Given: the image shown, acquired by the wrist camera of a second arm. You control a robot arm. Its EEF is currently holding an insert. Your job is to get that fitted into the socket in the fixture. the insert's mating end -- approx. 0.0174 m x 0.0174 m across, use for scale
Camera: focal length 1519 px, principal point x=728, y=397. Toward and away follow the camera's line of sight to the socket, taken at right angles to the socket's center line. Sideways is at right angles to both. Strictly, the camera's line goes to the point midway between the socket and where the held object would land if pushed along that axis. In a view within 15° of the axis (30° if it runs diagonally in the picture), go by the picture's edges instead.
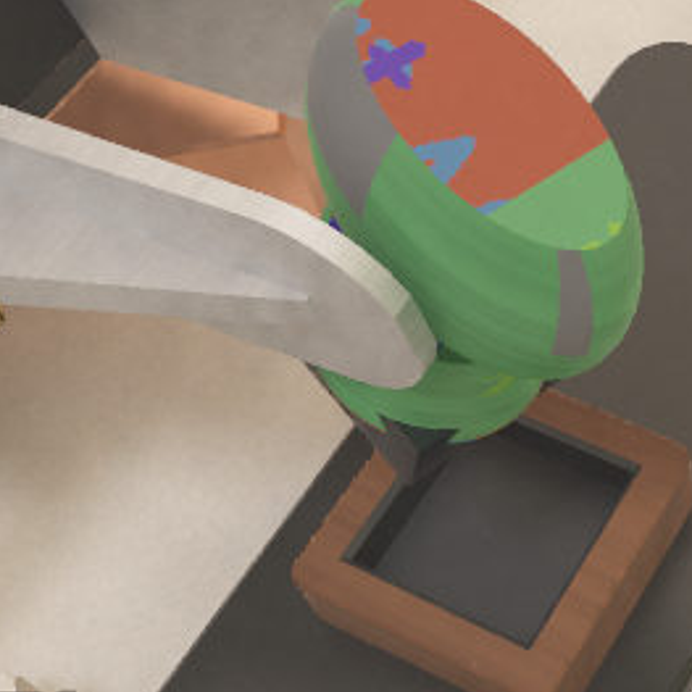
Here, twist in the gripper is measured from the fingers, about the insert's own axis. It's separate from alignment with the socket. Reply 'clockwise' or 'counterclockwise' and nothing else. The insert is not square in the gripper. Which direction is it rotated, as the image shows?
clockwise
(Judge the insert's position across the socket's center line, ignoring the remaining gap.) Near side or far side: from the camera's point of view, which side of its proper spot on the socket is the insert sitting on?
Far side
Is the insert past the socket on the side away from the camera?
Yes
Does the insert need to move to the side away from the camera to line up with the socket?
No
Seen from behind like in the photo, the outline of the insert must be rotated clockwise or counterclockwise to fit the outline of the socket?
counterclockwise
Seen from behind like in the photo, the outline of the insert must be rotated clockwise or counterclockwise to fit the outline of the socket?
counterclockwise
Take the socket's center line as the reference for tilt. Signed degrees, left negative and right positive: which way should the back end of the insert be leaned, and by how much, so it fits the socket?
-15.9°
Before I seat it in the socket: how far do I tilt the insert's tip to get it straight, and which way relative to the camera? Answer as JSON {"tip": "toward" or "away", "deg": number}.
{"tip": "toward", "deg": 15.3}
